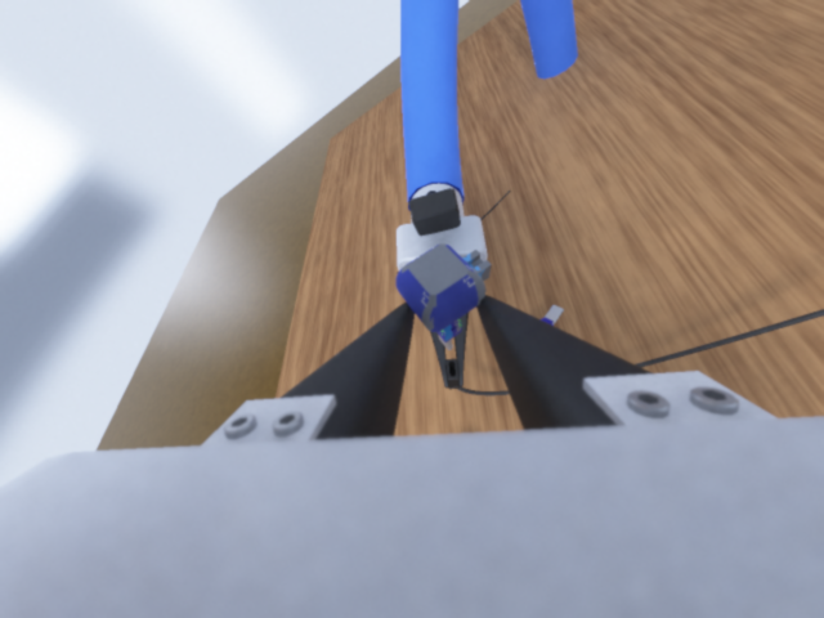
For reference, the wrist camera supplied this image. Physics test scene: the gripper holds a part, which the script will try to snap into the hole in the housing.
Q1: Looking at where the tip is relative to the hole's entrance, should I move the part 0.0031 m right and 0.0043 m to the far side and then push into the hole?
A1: Not yet. Swing the part's rear end 9 degrees to the far side, pivoting on its tip. Twist it 32 degrees clockwise, as seen from its rear end. Then make that move, and guide it straight in.
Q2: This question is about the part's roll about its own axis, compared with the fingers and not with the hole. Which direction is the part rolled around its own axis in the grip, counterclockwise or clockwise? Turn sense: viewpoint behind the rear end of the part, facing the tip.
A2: Counterclockwise
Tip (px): (445, 342)
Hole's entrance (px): (452, 368)
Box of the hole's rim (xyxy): [448, 360, 455, 376]
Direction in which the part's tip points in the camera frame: [0.14, 0.44, 0.89]
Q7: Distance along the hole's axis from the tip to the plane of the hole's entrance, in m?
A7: Hard to tell from this far: about 0.0460 to 0.0720 m. A closer look would settle it.
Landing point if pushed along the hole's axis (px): (449, 373)
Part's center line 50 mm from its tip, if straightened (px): (440, 298)
